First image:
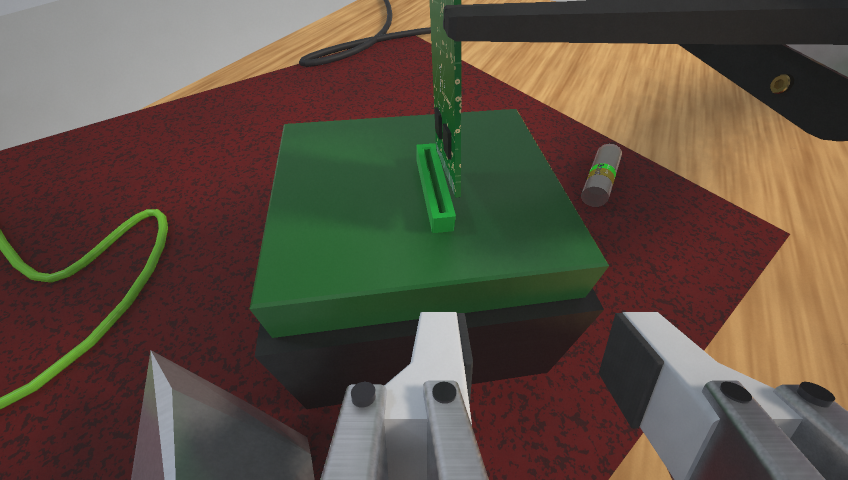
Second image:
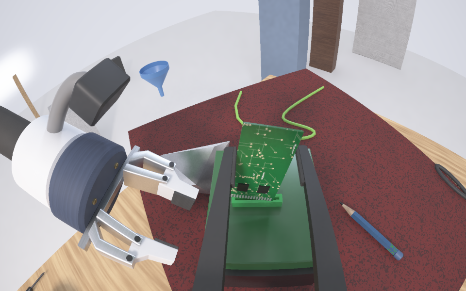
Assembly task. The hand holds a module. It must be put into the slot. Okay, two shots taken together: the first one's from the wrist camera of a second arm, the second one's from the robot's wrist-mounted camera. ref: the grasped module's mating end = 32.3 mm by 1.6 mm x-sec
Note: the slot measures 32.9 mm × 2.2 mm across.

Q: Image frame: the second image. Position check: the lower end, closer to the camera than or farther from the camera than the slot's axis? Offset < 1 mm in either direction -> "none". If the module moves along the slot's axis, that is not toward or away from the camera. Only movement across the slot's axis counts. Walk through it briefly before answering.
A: The second image: lower end at (250, 198), slot at (257, 198)
The first image: lower end at (447, 171), slot at (434, 177)
Let g be the gap along the axis, d the offset away from the second image's camera, and s the offset to the right in the second image
s ≈ -4.5 mm
In the second image it looks 0.1 mm out along the axis: 0.51 g + 0.86 d + 0.02 s = 0.1
In the first image it looks 2.0 mm out along the axis: 0.76 g - 0.15 d + 0.63 s = 2.0
Solving: g = 5.7 mm, d = -3.2 mm
So: closer
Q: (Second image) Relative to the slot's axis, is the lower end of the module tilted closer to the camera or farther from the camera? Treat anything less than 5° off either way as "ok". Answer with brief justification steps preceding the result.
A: Lower end at (250, 198)
50 mm back along its center line: (267, 148)
If it were straight, that would be at (248, 151)
The difference has a component of 3.0 px farther from the camera
At about 1.33 px/mm, that's 3.0 / 1.33 = 2.3 mm
Its rear end leans asin(2.3 / 50) = 3° that way, so its lower end points closer to the camera
So: ok
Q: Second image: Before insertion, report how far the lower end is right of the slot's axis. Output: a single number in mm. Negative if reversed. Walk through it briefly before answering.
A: Lower end at (250, 198), slot at (257, 198)
Gap along the axis ≈ 5.7 mm
Pushed straight in, it lands at (251, 202)
Its miss has a component of 6.0 px left
Scale that way ≈ 1.35 px/mm
Offset = 6.0 / 1.35 = 4.4 mm
So: -4.4
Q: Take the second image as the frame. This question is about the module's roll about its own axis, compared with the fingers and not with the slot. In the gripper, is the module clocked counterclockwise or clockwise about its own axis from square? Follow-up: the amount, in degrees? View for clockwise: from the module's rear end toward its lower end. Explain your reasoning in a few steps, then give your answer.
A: Across its lower end, its midline runs from (228, 195) to (272, 200)
Square in the fingers, that would run from (228, 195) to (272, 200)
So it's rolled about 0°
So: 0°
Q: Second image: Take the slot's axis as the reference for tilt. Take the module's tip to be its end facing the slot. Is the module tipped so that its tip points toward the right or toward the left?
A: Its tip points toward the left.
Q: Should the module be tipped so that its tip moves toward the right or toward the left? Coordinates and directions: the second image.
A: Its tip should move toward the right.
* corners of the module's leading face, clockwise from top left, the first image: (436, 150), (440, 150), (460, 197), (455, 198)
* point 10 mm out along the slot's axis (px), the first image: (435, 152)
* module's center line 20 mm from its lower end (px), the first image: (445, 108)
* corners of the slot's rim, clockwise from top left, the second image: (235, 197), (278, 196), (279, 199), (235, 199)
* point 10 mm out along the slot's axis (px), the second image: (257, 191)
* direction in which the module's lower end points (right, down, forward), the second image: [-0.12, 0.72, 0.68]
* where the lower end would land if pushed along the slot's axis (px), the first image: (445, 184)
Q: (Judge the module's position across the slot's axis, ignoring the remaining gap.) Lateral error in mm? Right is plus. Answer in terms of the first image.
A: 4.1 mm
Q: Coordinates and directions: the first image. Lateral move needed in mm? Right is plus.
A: -4.1 mm
